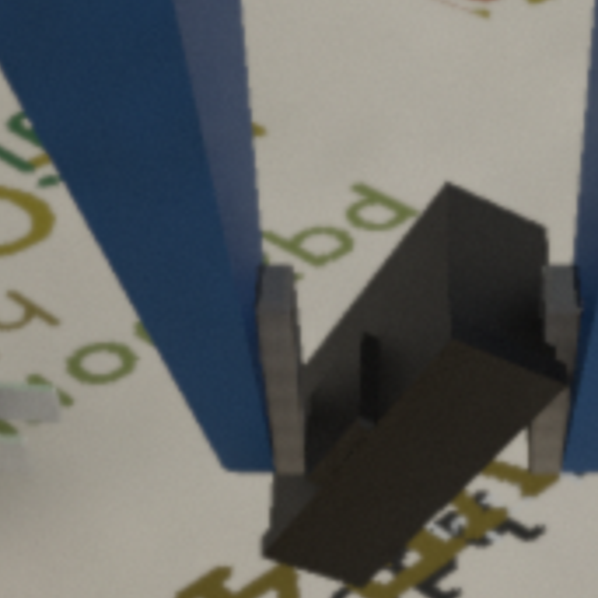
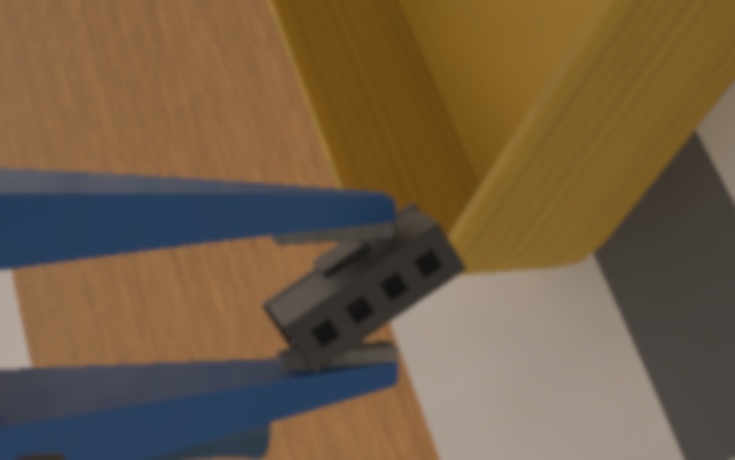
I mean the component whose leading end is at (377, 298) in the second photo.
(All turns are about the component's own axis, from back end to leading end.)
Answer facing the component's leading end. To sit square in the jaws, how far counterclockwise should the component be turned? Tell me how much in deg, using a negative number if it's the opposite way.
-30
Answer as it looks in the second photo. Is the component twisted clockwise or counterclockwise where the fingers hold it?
Counterclockwise
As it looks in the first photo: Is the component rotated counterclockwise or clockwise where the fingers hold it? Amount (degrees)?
30° clockwise
